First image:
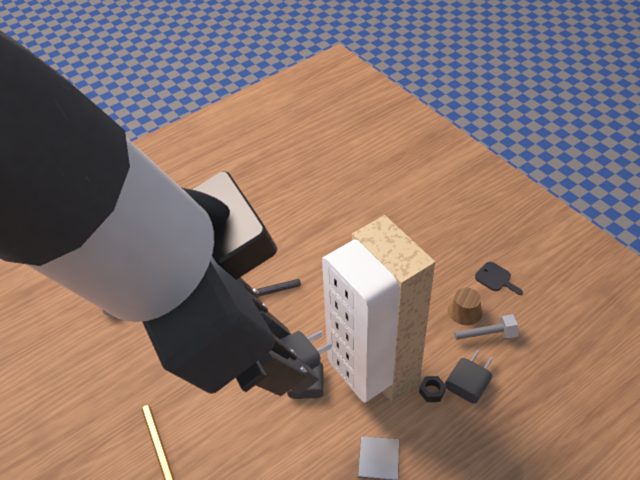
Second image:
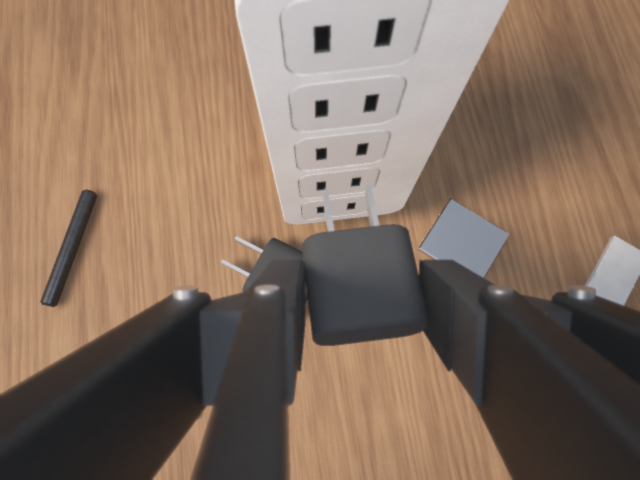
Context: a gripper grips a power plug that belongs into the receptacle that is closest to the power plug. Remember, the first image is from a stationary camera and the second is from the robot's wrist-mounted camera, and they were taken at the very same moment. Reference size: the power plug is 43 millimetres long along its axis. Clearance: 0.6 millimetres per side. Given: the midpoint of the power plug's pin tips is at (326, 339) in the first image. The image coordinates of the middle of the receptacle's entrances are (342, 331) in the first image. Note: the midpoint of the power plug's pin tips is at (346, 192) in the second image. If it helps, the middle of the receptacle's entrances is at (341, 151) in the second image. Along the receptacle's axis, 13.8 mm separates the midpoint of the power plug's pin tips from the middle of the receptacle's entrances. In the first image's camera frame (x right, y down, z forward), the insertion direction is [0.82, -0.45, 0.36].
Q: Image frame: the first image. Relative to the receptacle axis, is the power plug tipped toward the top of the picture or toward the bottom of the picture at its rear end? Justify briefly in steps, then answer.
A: Tip at (326, 339)
20 mm back along its center line: (304, 350)
If it were straight, that would be at (304, 353)
The difference has a component of 2.5 px toward the top of the picture
At about 1.39 px/mm, that's 2.5 / 1.39 = 1.8 mm
Its rear end leans asin(1.8 / 20) = 5° that way, so its tip points toward the bottom of the picture
So: up
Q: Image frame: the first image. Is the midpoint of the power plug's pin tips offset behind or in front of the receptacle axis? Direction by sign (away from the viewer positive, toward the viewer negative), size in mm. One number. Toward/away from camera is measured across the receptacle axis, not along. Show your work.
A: The first image: tip at (326, 339), receptacle at (342, 331)
The second image: tip at (346, 192), receptacle at (341, 151)
Let g be the gap along the axis, d the offset away from the first image's camera, and s the offset downward in the first image
s ≈ -1.1 mm
In the first image it looks 12.7 mm out along the axis: 0.95 g + 0.32 d = 12.7
In the second image it looks -0.4 mm across the axis (right is positive): -0.58 d + 0.82 s = -0.4
Solving: g = 13.7 mm, d = -0.9 mm
So: -0.9
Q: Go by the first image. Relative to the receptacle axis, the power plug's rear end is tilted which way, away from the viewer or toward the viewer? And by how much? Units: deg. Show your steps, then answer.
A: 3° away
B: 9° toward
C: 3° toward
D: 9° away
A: If it were straight, the power plug would be seen about 72° from end-on
It's seen about 63° from end-on
Its rear end leans 72 - 63 = 9° toward the viewer, so its tip points away from the viewer
So: B
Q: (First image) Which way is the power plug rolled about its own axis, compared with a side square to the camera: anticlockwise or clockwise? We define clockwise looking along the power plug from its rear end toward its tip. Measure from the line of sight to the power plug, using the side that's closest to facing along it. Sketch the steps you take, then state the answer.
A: Across its tip, its midline runs from (321, 332) to (332, 345)
Square to the camera, that would run from (322, 330) to (330, 348)
So it's rolled about 31° anticlockwise
So: anticlockwise
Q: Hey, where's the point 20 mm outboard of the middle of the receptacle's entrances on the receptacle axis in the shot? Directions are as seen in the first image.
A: (320, 345)
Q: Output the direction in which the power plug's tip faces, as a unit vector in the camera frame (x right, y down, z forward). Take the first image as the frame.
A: [0.81, -0.32, 0.49]
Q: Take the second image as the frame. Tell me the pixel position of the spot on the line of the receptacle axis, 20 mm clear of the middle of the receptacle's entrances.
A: (350, 212)
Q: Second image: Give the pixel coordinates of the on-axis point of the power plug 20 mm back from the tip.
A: (356, 252)
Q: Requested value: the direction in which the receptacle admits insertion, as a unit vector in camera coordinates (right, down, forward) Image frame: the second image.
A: [-0.12, -0.96, 0.26]
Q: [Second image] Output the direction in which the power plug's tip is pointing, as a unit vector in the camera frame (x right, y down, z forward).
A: [-0.12, -0.89, 0.43]
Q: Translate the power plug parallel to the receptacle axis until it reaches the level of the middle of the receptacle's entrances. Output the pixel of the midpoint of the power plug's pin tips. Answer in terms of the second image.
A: (340, 150)
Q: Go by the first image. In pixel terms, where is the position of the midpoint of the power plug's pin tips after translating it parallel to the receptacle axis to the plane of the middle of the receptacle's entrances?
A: (341, 330)
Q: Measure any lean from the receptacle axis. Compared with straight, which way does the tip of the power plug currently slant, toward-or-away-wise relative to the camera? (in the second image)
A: Away from the camera
